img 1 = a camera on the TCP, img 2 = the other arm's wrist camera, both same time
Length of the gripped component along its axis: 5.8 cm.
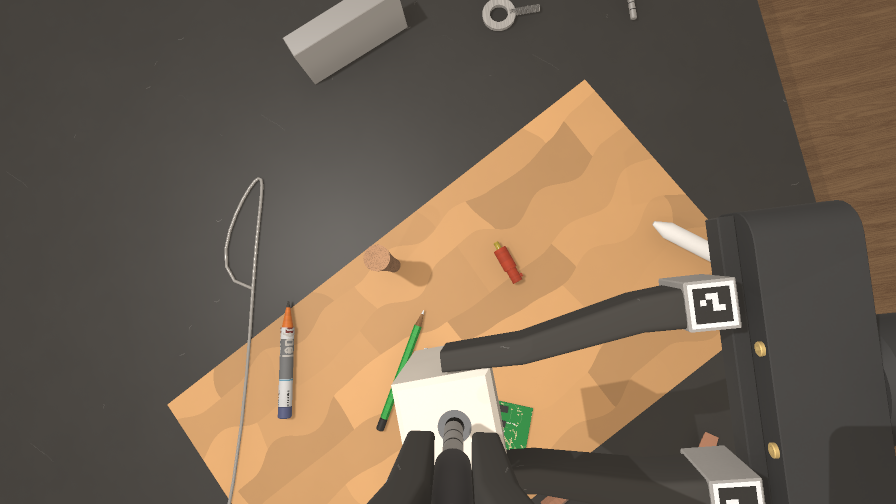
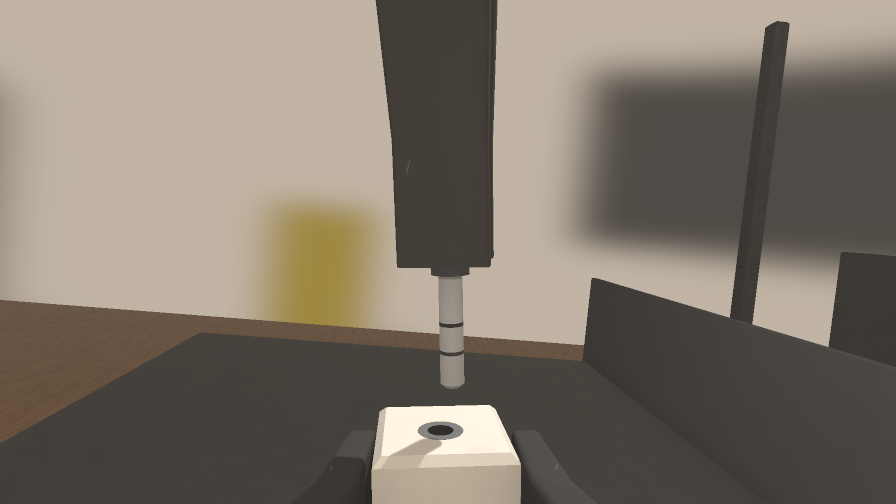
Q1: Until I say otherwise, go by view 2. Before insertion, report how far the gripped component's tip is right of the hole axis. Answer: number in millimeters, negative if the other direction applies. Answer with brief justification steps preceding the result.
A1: Tip at [452, 385], hole at [440, 430]
Gap along the axis ≈ 12.3 mm
Pushed straight in, it lands at [452, 431]
Its miss has a component of 11.7 px right
Scale that way ≈ 3.74 px/mm
Offset = 11.7 / 3.74 = 3.1 mm
=> 3.1
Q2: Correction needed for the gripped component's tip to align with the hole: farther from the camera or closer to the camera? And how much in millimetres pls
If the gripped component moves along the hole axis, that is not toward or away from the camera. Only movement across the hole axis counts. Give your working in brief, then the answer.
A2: View 2: tip at [452, 385], hole at [440, 430]
View 1: tip at [453, 429], hole at [454, 426]
Let g be the gap along the axis, d the offset away from view 2's camera, and s the offset to the right in view 2
s ≈ 3.1 mm
In view 2 it looks 11.2 mm out along the axis: 0.92 g + 0.38 d = 11.2
In view 1 it looks -0.3 mm across the axis (right is positive): -0.97 d - 0.25 s = -0.3
Solving: g = 12.4 mm, d = -0.5 mm
=> 0.5 mm farther
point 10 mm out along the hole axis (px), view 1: [453, 436]
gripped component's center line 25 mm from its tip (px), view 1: [452, 459]
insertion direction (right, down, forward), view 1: [0.07, 0.02, 1.00]
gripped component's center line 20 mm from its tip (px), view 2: [451, 311]
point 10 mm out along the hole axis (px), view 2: [440, 393]
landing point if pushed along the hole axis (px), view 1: [455, 418]
